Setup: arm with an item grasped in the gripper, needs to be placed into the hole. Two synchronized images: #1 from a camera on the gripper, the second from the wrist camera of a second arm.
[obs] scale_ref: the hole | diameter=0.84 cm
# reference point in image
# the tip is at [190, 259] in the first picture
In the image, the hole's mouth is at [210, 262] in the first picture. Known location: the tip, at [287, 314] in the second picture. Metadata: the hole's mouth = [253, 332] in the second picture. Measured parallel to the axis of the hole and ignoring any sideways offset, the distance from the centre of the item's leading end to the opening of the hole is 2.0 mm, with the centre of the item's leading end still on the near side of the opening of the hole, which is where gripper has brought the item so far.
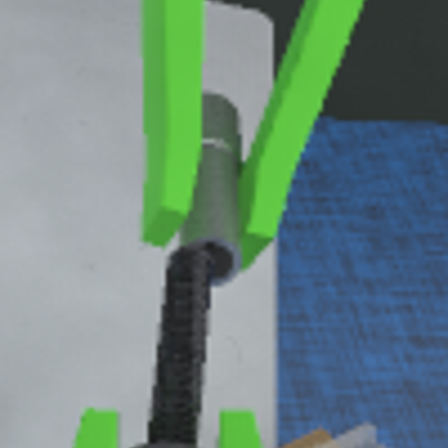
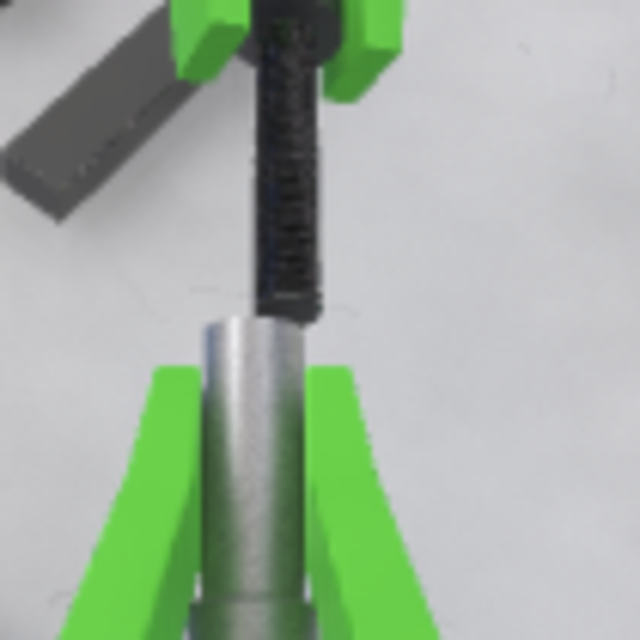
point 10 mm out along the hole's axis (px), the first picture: [210, 297]
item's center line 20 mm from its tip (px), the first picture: [181, 352]
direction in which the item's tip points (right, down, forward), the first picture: [0.08, -0.75, 0.66]
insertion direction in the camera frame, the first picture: [0.01, -0.60, 0.80]
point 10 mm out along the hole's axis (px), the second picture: [253, 249]
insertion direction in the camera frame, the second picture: [0.00, 0.92, -0.40]
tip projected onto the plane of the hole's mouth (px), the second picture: [287, 330]
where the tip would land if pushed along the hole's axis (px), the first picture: [190, 253]
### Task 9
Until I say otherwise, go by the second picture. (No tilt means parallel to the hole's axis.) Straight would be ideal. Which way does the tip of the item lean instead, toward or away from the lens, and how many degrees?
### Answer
Toward the lens, 13°
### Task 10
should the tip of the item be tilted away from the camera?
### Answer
yes
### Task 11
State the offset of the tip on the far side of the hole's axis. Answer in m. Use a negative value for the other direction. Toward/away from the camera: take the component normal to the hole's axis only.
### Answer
-0.001
